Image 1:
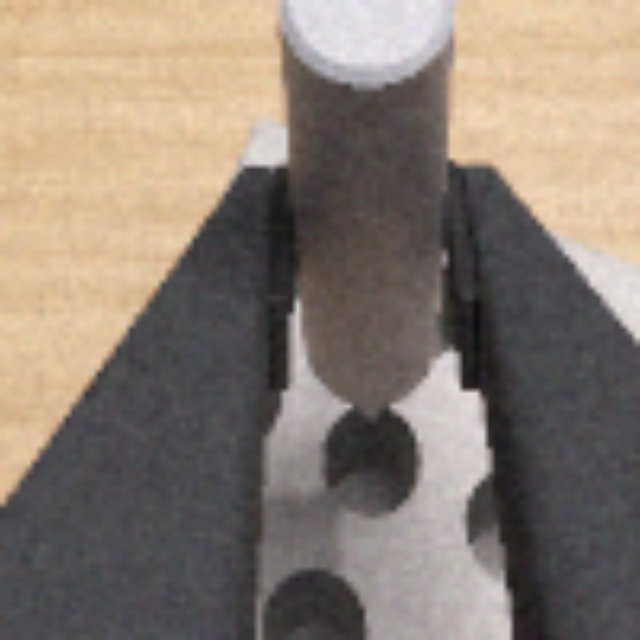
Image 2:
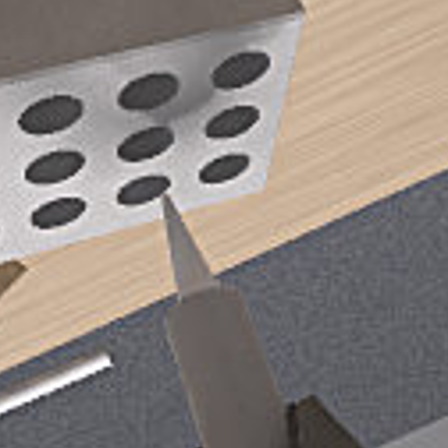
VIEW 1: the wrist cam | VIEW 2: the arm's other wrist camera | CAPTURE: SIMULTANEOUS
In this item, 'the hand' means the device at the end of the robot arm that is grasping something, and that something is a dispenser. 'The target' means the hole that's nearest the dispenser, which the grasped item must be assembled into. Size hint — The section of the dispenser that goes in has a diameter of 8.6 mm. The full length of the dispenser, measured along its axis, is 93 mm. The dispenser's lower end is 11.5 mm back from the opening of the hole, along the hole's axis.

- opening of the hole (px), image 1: (371, 459)
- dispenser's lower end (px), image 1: (371, 412)
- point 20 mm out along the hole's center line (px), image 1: (371, 397)
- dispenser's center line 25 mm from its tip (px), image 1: (370, 326)
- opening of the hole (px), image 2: (146, 144)
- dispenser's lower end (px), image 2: (164, 196)
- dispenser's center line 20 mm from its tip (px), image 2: (197, 290)
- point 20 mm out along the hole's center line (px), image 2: (175, 232)
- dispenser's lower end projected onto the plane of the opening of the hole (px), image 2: (148, 147)
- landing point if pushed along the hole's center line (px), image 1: (371, 447)
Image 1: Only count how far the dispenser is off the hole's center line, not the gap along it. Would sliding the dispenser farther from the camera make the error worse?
Yes
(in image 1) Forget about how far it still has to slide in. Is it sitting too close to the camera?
No
